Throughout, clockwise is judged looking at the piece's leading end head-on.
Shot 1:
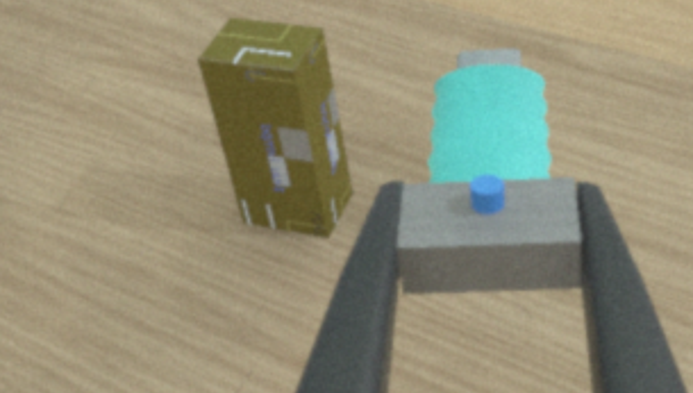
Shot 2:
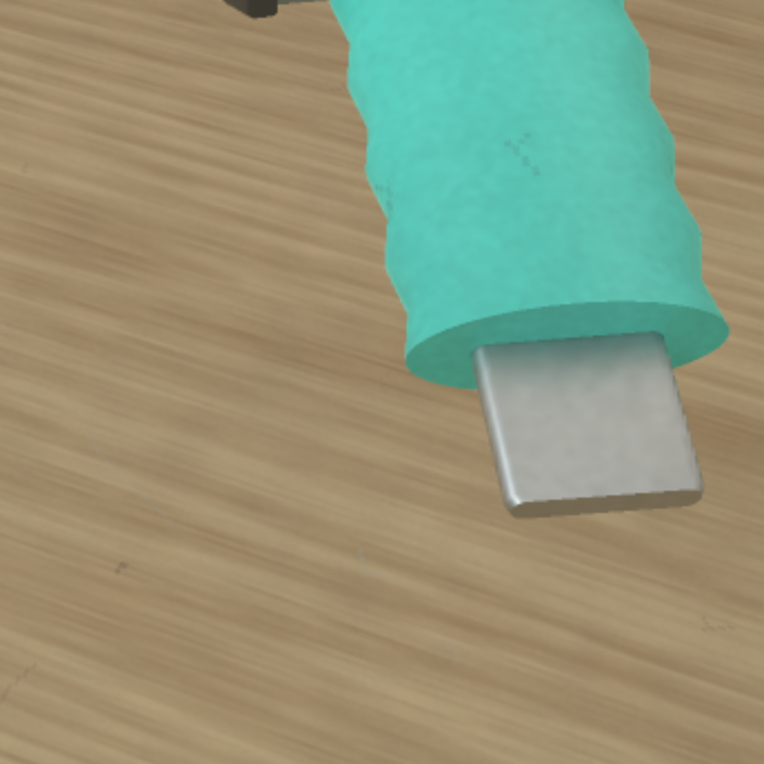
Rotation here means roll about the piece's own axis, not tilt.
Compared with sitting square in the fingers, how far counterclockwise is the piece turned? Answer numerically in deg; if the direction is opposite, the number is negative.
-3

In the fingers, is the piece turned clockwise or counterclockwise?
clockwise

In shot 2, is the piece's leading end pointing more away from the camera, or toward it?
toward
